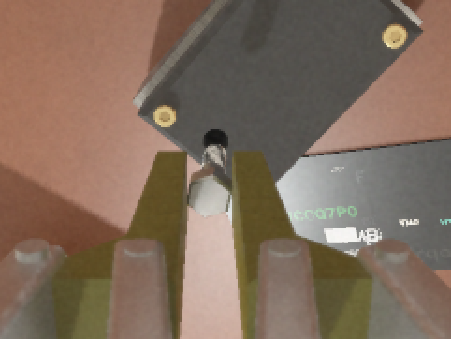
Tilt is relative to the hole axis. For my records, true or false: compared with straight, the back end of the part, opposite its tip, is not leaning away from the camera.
False
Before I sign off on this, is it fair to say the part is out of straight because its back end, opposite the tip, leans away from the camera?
Yes
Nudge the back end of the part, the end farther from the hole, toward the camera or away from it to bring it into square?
Toward the camera
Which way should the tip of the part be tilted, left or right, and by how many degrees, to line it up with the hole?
Left, 2 degrees
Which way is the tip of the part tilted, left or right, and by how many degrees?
Right, 2 degrees
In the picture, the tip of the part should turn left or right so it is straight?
left
